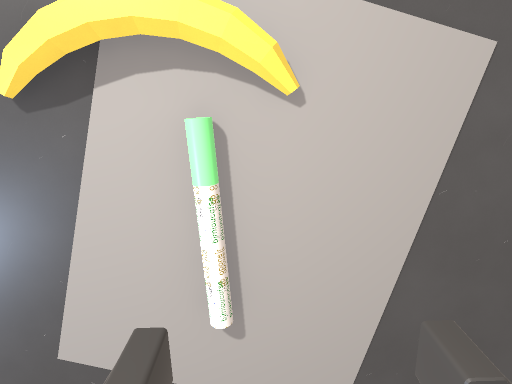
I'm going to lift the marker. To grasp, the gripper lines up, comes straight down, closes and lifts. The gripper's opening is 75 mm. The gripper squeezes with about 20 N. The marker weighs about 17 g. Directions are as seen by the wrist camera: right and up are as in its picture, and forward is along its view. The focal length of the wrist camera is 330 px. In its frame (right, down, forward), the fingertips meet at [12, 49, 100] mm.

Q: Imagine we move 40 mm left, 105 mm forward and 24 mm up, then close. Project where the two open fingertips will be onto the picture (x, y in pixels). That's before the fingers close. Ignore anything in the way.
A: [150, 232] and [270, 229]

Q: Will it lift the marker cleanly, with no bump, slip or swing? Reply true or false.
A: false
